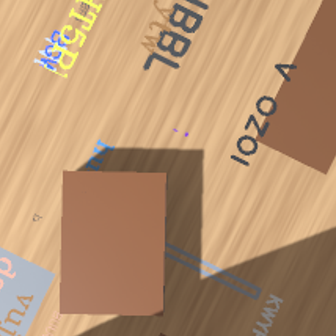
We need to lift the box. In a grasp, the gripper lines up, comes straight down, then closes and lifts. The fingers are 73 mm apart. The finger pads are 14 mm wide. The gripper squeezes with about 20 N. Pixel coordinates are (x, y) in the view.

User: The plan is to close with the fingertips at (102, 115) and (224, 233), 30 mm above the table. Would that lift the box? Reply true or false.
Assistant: false
